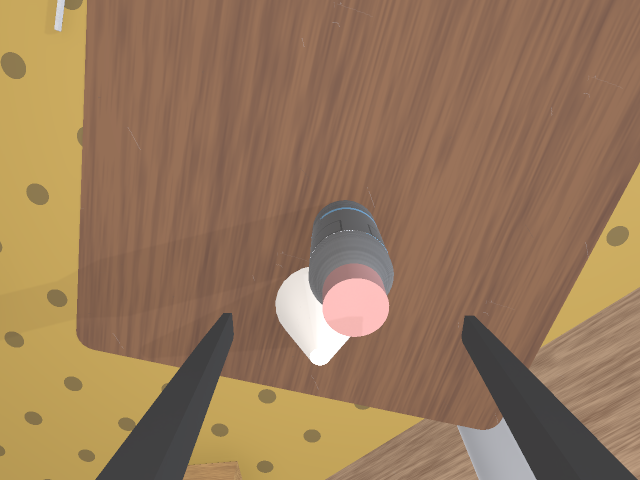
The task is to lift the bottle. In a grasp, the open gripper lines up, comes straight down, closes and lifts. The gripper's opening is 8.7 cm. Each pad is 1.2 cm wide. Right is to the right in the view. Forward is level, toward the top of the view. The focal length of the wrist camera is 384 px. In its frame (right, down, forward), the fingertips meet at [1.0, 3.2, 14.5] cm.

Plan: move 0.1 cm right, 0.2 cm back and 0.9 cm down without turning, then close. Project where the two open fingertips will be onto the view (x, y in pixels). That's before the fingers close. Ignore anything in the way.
[239, 315] and [455, 317]

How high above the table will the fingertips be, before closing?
10.6 cm

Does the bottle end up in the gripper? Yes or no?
No
